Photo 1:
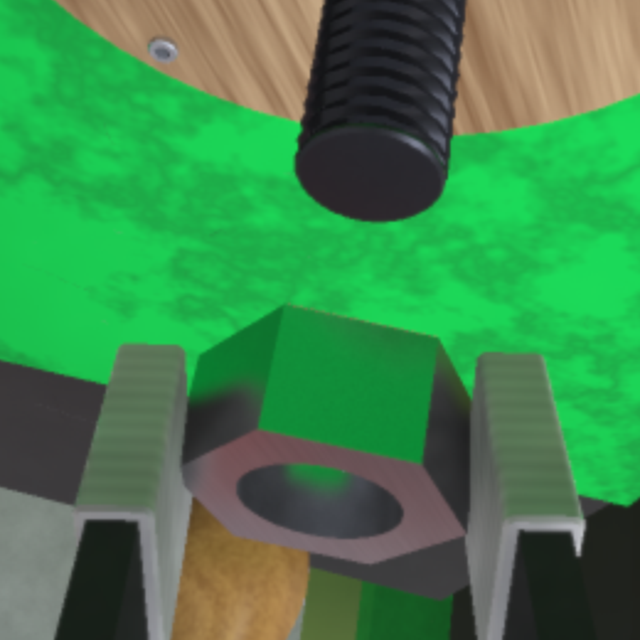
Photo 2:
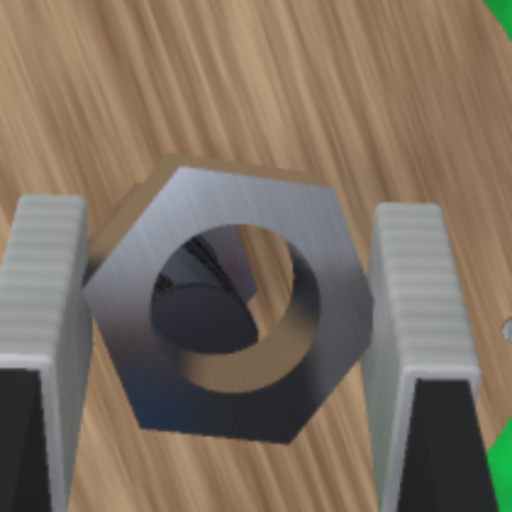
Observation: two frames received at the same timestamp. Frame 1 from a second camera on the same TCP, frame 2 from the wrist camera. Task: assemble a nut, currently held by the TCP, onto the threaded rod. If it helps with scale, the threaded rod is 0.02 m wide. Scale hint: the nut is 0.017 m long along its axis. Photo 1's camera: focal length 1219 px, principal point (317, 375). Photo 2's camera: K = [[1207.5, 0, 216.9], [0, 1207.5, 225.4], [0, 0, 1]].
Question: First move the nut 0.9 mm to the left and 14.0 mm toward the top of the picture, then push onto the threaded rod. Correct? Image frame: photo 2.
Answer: Not yet. That move goes the wrong way. Move the nut 0.9 mm to the left and 14.0 mm toward the bottom of the picture. Then push it straight on.
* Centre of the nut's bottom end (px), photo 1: (340, 383)
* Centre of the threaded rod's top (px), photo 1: (369, 179)
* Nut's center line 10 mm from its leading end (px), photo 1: (328, 452)
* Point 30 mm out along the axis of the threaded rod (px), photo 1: (339, 386)
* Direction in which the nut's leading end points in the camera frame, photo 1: [0.16, -0.85, 0.50]
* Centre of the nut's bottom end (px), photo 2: (217, 280)
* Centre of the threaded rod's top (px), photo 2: (196, 345)
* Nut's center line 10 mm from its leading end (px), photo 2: (227, 296)
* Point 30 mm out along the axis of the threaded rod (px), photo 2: (216, 398)
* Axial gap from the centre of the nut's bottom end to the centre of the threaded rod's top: 22.1 mm
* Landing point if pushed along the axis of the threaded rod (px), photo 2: (201, 254)
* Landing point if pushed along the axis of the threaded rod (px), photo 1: (360, 242)
